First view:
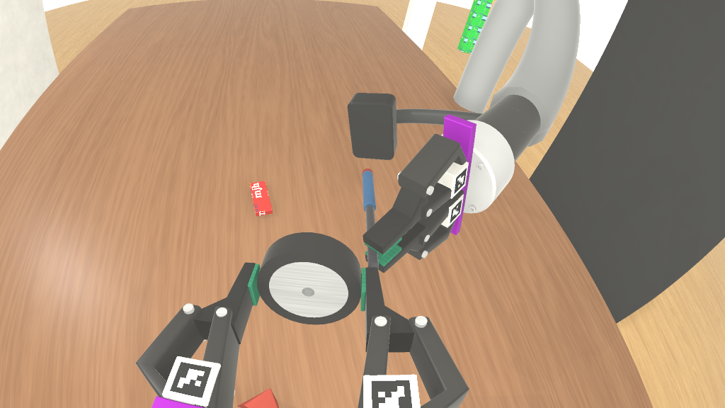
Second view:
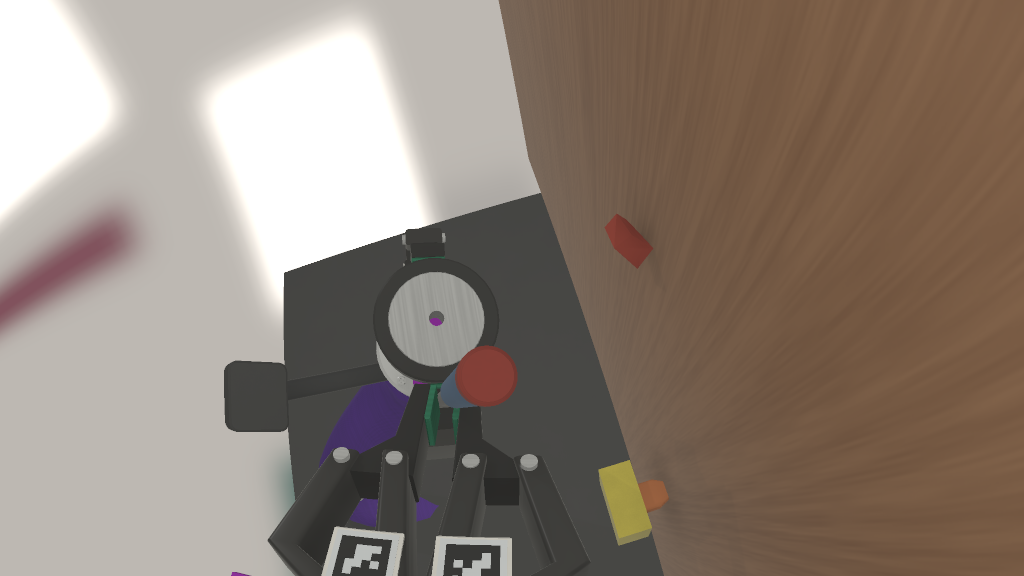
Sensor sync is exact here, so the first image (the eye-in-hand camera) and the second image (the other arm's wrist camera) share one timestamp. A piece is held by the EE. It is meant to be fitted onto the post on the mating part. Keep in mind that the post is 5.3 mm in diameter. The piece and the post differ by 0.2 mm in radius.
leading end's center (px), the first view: (311,271)
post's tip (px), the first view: (373,268)
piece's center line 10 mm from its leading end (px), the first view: (309,285)
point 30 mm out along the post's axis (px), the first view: (376,316)
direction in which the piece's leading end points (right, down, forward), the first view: [0.00, -0.51, 0.86]
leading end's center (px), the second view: (436,318)
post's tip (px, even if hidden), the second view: (443,398)
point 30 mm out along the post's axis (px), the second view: (439,400)
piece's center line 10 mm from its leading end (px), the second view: (435,323)
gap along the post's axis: 0.0026 m
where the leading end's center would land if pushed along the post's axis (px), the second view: (436,316)
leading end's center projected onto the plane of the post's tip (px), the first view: (312,267)
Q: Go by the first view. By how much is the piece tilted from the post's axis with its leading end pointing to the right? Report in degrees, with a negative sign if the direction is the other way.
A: 1
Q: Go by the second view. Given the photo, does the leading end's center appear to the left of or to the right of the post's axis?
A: left
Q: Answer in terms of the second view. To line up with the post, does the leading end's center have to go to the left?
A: no
